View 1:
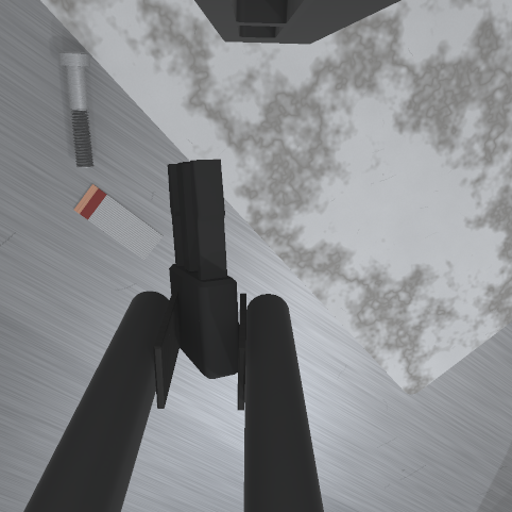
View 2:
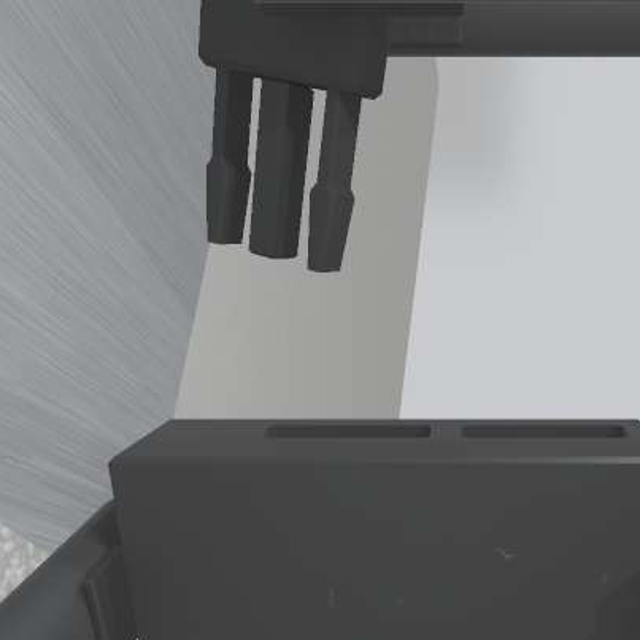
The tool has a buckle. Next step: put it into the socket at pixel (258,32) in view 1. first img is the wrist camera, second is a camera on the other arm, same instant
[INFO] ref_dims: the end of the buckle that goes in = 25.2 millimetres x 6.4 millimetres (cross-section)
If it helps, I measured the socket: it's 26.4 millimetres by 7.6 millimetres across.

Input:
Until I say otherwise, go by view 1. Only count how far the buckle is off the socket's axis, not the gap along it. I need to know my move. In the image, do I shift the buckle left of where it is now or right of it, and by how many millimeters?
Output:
Right of it, 13.8 mm
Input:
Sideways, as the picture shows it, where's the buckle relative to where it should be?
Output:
Too far left
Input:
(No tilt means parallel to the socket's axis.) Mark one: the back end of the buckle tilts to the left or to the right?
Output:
right
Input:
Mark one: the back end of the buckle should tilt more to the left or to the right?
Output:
left
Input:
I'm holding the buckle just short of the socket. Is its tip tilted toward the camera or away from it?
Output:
Away from the camera.
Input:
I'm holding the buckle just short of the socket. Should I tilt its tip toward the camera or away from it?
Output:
Toward the camera.
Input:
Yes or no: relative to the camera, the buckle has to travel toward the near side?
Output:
Yes
